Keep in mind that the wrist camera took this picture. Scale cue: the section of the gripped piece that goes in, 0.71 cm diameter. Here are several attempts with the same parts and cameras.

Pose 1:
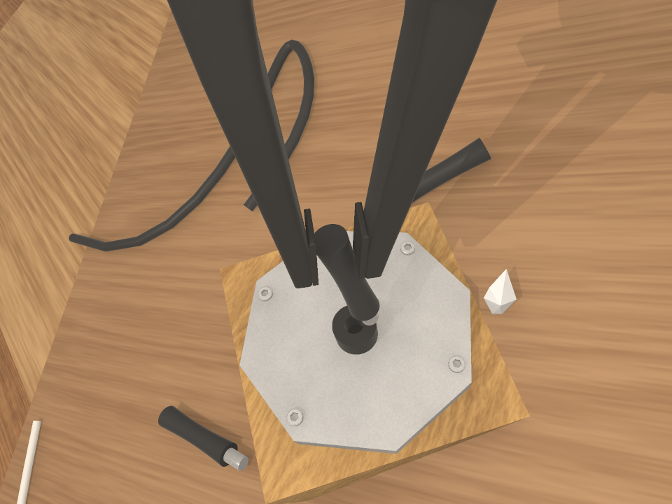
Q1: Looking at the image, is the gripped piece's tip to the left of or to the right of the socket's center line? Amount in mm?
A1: right, 7.1 mm
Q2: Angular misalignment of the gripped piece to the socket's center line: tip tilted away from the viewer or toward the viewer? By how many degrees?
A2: toward, 6°

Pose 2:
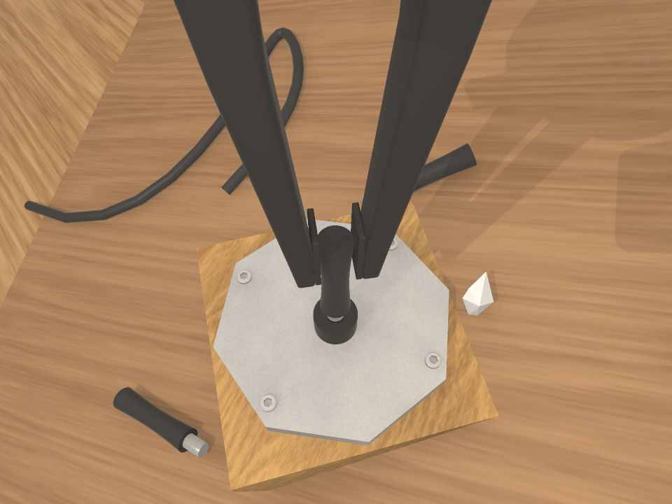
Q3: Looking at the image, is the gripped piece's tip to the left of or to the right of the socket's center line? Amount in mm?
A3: 0.0 mm
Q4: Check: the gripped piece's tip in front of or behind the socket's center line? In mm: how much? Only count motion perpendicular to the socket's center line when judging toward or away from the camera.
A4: 0.0 mm
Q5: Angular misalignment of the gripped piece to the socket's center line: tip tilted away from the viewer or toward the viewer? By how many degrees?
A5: 0°

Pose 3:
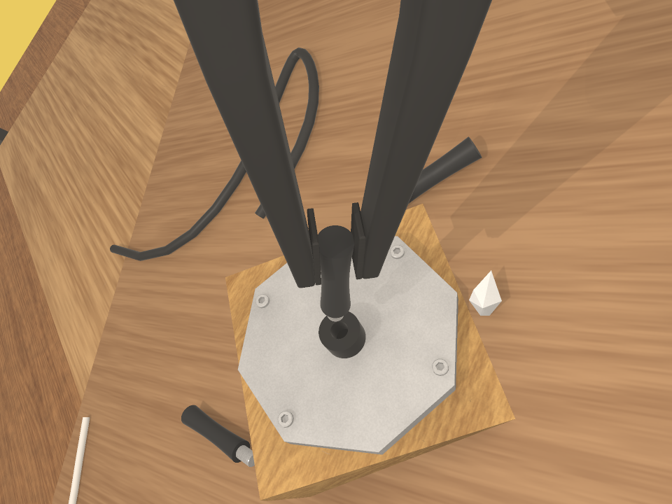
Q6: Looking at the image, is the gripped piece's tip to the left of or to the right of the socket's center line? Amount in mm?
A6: right, 1.5 mm
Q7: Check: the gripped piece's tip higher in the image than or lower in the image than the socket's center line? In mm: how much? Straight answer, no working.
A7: higher, 3.0 mm
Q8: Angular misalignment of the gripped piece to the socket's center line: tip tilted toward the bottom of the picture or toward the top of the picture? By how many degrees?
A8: down, 1°

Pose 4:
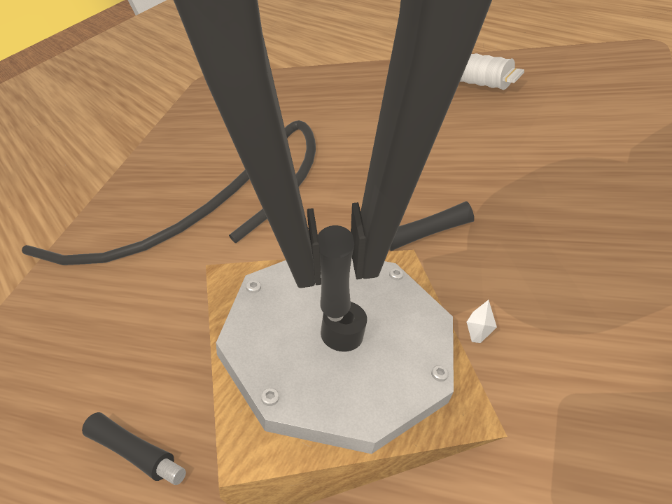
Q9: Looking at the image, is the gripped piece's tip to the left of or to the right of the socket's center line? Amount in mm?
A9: left, 4.1 mm
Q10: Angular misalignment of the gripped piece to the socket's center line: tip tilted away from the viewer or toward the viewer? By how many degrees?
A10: away, 19°

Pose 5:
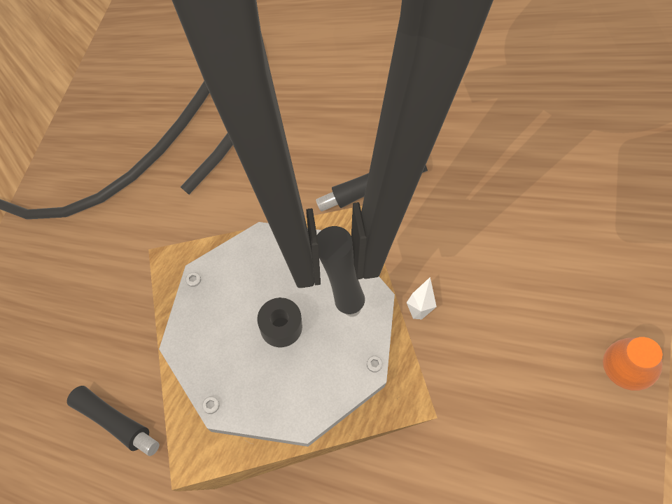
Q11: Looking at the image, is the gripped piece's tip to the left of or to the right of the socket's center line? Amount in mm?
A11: right, 30.3 mm
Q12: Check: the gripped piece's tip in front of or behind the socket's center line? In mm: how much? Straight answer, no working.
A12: behind, 0.5 mm
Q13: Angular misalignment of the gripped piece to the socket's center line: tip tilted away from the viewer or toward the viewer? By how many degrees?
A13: away, 1°

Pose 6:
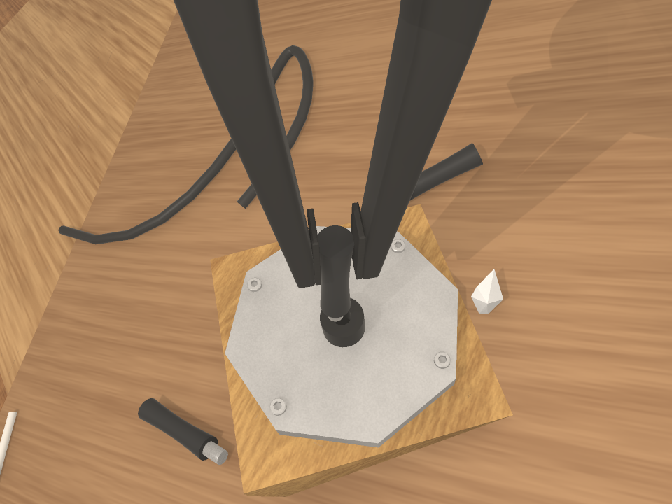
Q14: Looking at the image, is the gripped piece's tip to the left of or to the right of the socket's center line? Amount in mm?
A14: left, 2.3 mm
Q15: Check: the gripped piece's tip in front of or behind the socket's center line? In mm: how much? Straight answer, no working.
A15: behind, 0.6 mm
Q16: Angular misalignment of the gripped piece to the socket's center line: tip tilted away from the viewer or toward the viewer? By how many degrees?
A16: away, 3°

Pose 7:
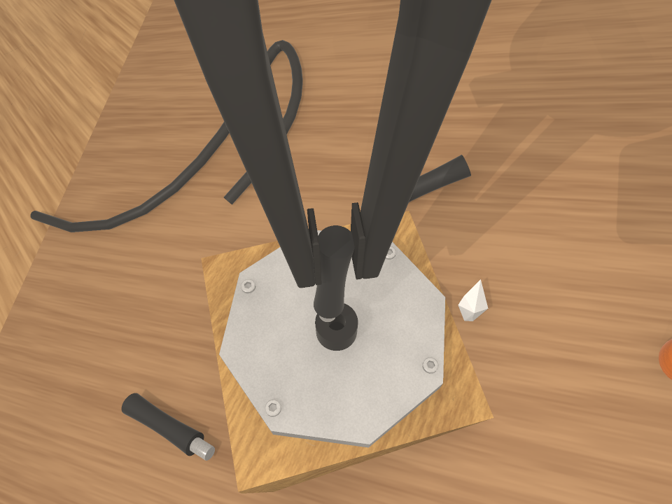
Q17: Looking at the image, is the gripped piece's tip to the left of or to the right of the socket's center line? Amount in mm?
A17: left, 3.7 mm
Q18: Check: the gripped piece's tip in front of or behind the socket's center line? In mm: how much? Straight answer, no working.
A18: in front, 0.8 mm
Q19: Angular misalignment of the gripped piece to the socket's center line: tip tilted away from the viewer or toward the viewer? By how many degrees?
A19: 0°

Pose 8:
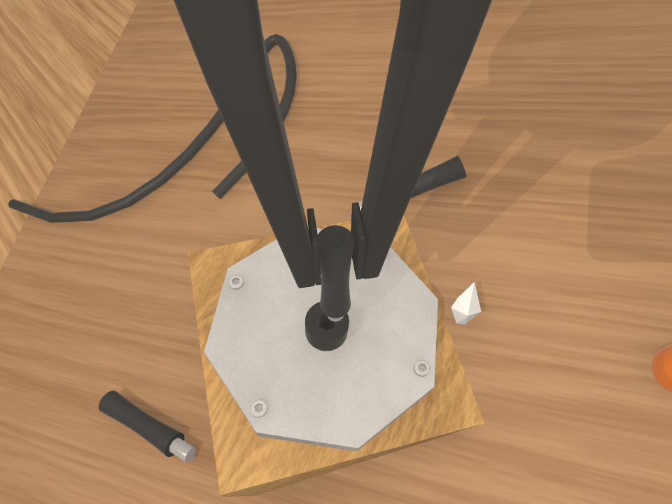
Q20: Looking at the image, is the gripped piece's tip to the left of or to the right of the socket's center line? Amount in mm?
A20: right, 3.1 mm
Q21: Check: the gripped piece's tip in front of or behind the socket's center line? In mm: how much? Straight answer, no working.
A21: behind, 1.8 mm
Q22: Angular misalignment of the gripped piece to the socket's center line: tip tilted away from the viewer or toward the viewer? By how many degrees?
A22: away, 1°
